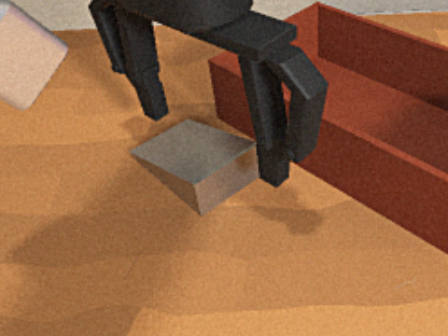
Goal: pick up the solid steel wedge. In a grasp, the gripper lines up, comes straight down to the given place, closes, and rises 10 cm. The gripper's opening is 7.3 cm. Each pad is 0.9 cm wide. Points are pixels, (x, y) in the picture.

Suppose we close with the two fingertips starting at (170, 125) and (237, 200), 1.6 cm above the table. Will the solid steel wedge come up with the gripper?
No.
